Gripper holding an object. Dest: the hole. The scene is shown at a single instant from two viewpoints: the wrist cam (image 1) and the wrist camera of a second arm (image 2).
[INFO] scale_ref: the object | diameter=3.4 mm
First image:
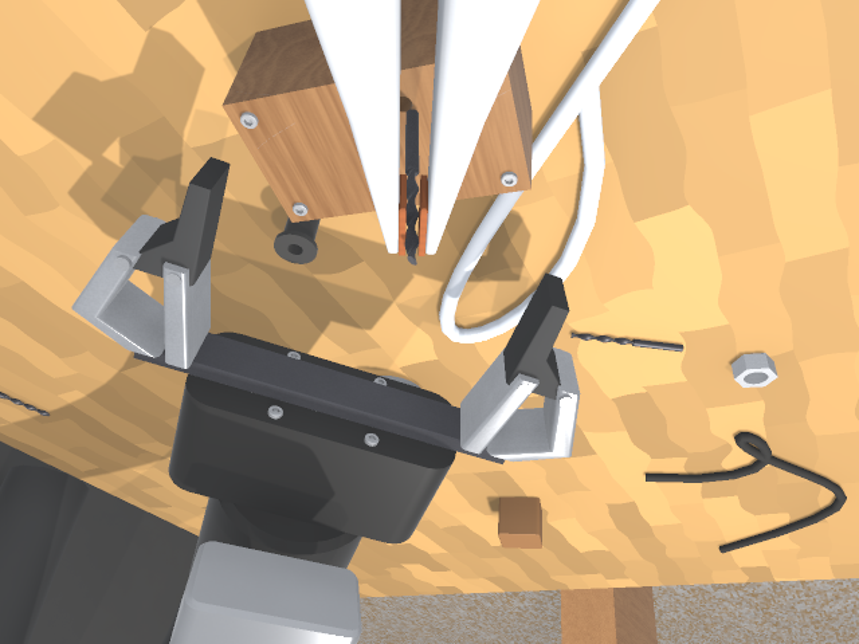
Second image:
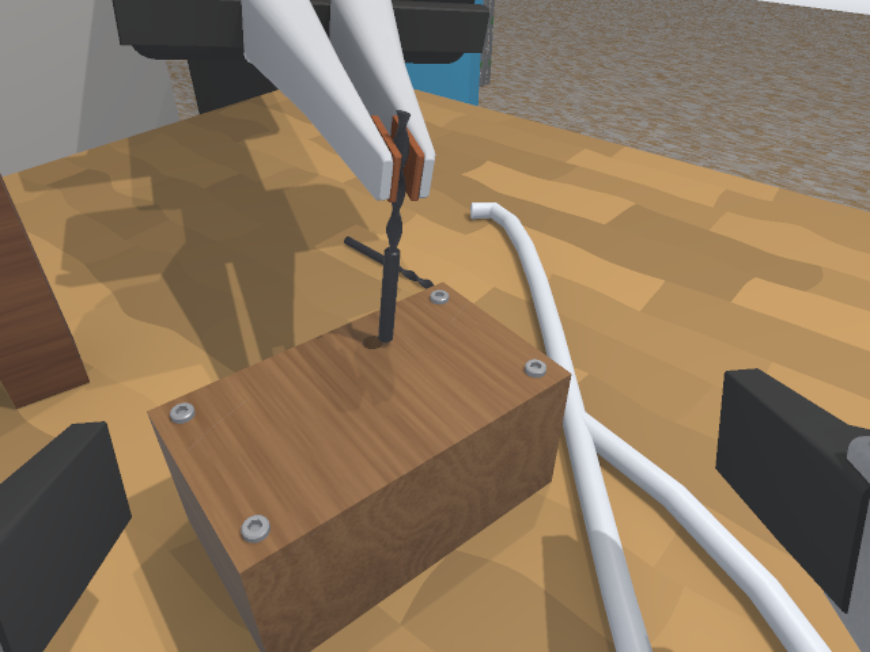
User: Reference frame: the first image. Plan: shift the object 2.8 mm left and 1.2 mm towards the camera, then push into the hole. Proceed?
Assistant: No. Swing the object's tail end 6.3° left, pivoting on its leading end. Then make that move, and push it straight in.
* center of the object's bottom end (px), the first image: x=412, y=113
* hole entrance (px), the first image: x=403, y=104
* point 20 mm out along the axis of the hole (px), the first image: x=393, y=154
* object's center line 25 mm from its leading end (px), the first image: x=412, y=178
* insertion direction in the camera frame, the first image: [0.10, -0.80, 0.59]
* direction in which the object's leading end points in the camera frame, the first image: [-0.01, -0.80, 0.60]
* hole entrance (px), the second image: x=373, y=342
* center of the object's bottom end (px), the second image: x=385, y=339
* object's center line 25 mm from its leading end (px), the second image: x=393, y=241
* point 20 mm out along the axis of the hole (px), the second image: x=367, y=268
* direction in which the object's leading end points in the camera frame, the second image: [-0.10, 0.81, 0.57]
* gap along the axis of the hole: 1.4 mm
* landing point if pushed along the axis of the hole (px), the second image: x=385, y=344
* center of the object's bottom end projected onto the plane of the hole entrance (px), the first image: x=412, y=110
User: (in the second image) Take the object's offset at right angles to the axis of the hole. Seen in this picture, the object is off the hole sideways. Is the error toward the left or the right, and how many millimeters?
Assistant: Toward the right, 2.9 mm
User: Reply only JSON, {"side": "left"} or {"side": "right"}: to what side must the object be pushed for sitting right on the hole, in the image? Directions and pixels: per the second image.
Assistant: {"side": "left"}
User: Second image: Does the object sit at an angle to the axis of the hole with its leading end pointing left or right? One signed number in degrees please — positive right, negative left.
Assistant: -6.1
